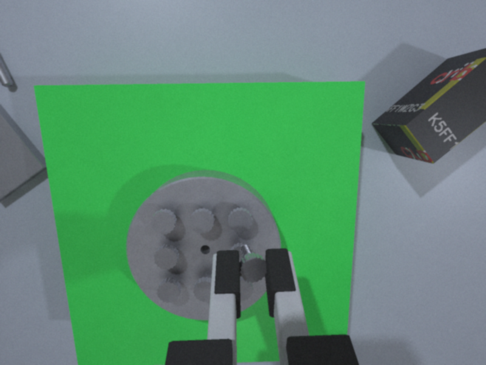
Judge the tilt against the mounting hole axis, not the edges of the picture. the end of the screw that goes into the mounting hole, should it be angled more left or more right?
right
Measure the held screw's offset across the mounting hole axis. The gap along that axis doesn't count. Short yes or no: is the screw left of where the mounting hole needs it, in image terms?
No
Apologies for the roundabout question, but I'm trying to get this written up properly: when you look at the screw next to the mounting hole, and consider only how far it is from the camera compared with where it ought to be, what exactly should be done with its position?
Move it farther from the camera
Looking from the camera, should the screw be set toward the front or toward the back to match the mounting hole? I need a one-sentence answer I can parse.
It should be set toward the back.
